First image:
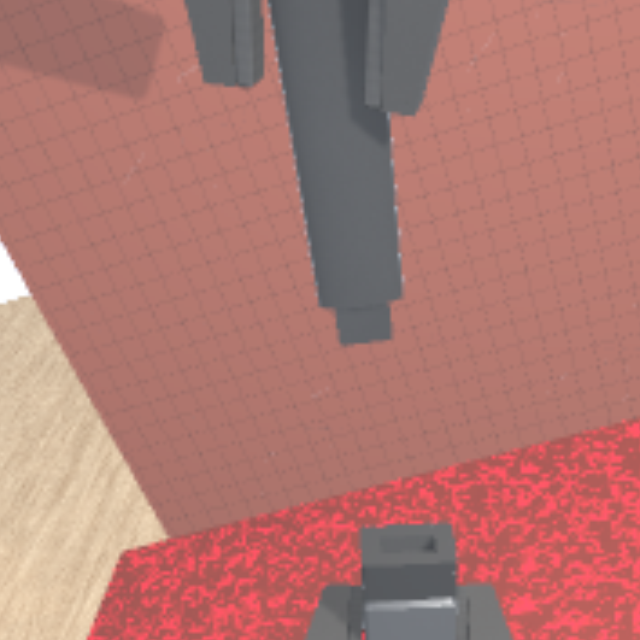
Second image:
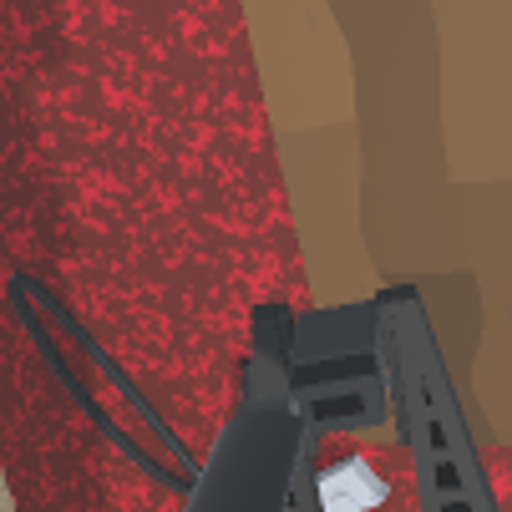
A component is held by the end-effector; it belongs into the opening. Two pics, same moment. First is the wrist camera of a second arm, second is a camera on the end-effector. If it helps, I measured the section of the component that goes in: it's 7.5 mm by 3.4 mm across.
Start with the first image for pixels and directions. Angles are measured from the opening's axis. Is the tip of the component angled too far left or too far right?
Too far right
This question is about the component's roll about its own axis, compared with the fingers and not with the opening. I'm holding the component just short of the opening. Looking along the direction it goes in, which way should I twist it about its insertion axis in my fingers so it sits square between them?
Clockwise
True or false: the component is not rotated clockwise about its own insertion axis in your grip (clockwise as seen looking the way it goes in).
True
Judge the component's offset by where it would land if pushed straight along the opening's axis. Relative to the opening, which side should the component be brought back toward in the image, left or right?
Right
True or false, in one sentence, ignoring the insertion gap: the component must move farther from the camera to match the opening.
False, it must not move farther from the camera.
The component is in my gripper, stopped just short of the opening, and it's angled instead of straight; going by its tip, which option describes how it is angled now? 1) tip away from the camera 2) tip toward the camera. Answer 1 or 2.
2
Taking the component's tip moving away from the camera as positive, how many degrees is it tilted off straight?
-6°
